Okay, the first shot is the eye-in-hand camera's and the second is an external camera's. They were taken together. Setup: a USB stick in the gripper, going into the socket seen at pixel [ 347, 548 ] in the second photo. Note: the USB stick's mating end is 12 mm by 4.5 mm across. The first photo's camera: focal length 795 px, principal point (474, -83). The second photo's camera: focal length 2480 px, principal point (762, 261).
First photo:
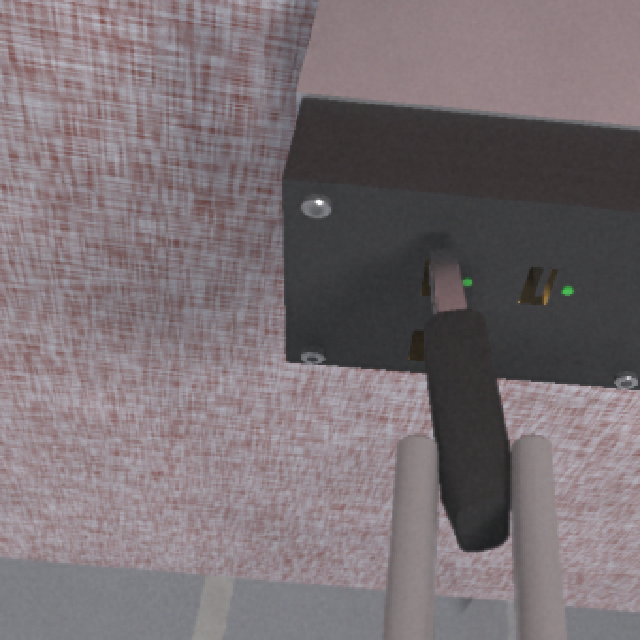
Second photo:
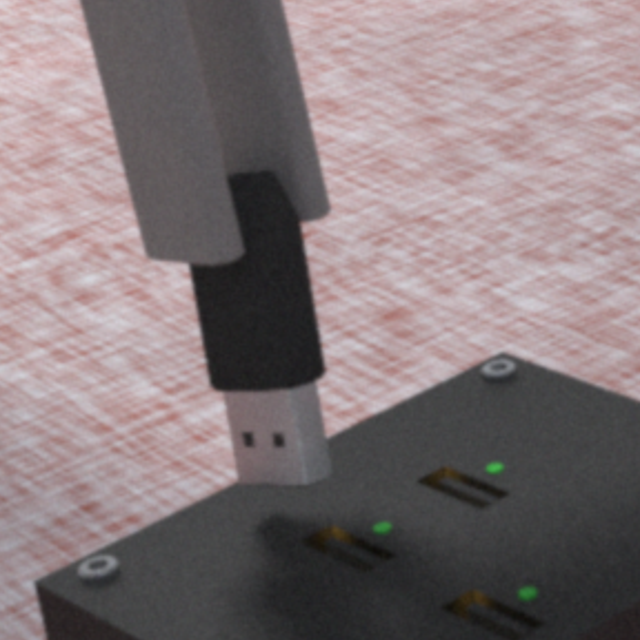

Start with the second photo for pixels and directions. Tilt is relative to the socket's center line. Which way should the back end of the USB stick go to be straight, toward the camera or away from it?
Toward the camera, by 16°.
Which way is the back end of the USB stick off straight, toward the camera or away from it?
Away from the camera, by 16°.
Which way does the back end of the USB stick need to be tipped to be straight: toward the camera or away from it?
The back end needs to be tipped toward the camera.
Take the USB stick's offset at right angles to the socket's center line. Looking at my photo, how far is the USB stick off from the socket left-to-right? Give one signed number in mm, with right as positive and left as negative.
-6 mm
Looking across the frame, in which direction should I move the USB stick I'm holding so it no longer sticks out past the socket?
To the right.
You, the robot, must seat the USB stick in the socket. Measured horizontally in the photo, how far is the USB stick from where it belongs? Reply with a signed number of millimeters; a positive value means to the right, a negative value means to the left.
-6 mm
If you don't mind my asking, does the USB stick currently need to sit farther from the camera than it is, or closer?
closer
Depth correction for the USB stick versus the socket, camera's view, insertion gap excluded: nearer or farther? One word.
nearer
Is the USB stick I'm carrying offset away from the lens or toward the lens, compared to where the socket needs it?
It's offset away from the lens.
